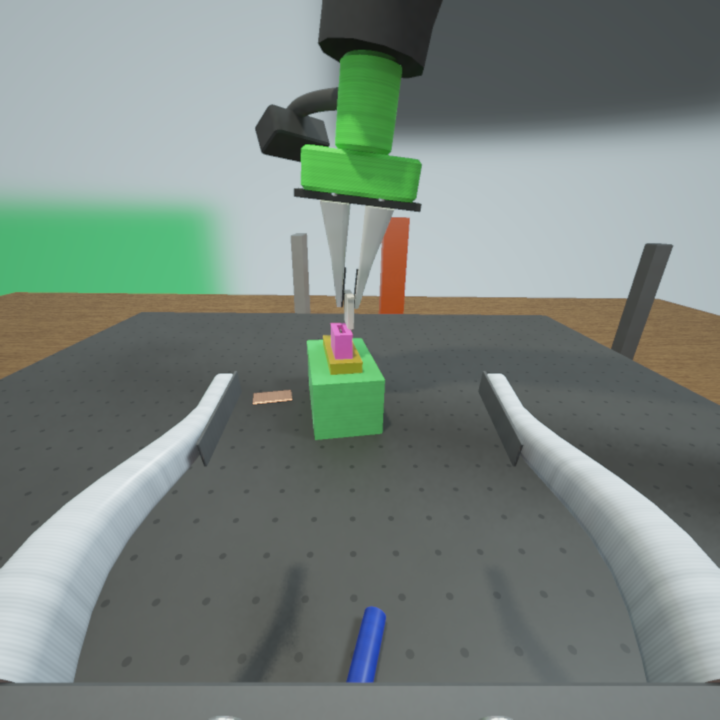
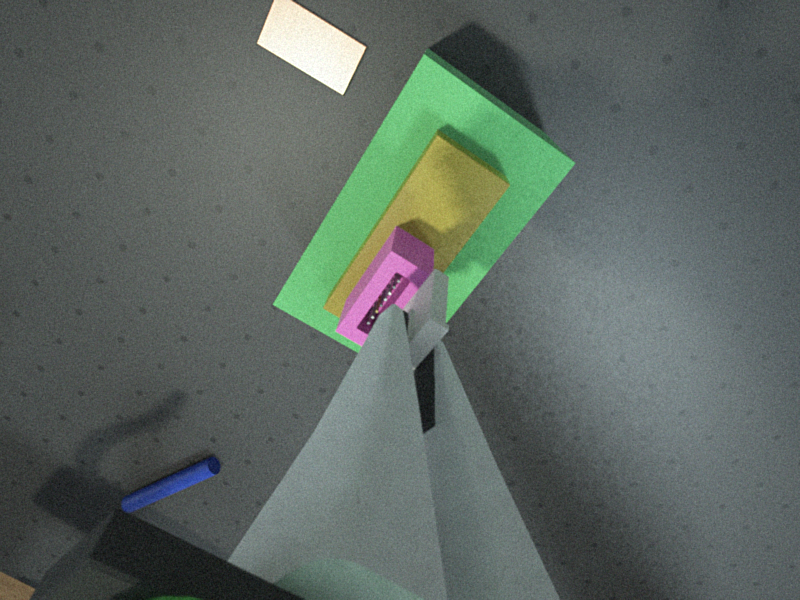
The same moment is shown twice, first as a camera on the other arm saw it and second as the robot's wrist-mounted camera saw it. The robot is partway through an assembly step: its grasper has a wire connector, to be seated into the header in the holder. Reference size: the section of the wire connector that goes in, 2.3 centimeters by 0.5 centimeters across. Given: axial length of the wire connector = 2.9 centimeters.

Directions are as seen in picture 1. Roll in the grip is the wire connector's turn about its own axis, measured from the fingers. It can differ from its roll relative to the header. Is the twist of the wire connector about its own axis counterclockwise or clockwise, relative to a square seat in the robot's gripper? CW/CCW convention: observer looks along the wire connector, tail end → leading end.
Counterclockwise

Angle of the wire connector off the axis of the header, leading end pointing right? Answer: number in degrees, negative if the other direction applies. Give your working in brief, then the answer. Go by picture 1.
Leading end at (349, 324)
20 mm back along its center line: (349, 303)
If it were straight, that would be at (349, 302)
The difference has a component of 0.1 px left
At about 1.16 px/mm, that's 0.1 / 1.16 = 0.1 mm
Its tail end leans asin(0.1 / 20) = 0° that way
Answer: 0

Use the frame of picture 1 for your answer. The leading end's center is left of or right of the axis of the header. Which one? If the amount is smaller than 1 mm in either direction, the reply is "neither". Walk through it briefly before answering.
Leading end at (349, 324), header at (341, 328)
Gap along the axis ≈ 0.8 mm
Pushed straight in, it lands at (349, 325)
Its miss has a component of 7.8 px right
Scale that way ≈ 1.15 px/mm
Offset = 7.8 / 1.15 = 6.8 mm
Answer: Right

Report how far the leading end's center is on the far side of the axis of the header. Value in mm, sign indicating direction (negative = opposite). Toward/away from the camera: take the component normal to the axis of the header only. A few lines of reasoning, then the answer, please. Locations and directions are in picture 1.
Picture 1: leading end at (349, 324), header at (341, 328)
Picture 2: leading end at (420, 300), header at (382, 305)
Let g be the gap along the axis, d the offset away from picture 1's camera, and s the offset to the right in picture 1
s ≈ 6.8 mm
In picture 1 it looks 3.6 mm out along the axis: 0.95 g + 0.31 d = 3.6
In picture 2 it looks -3.6 mm out along the axis: 0.48 g - 0.76 d + 0.44 s = -3.6
Solving: g = 0.8 mm, d = 9.2 mm
Answer: +9.2

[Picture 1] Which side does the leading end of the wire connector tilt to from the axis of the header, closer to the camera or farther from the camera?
Farther

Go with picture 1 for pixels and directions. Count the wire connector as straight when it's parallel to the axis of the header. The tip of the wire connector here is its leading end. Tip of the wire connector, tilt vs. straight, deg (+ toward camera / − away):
-4°
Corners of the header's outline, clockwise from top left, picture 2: (396, 271), (411, 280), (370, 336), (355, 328)
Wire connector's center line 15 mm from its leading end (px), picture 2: (415, 327)
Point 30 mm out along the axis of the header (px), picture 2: (371, 361)
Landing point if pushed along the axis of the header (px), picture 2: (420, 298)

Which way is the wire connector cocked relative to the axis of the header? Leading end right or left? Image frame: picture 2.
Right
